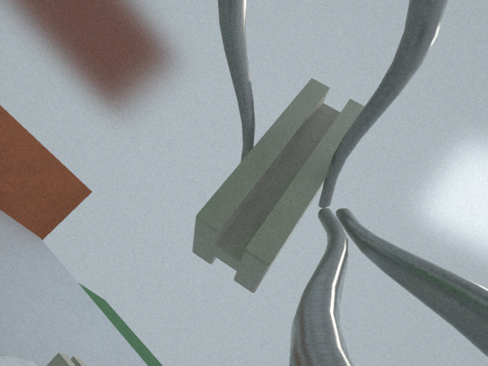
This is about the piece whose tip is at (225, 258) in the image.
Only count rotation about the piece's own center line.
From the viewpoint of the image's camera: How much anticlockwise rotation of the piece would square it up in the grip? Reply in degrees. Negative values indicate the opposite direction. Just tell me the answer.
17
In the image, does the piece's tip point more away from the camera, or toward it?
toward
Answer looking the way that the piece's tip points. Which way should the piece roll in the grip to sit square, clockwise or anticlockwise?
clockwise
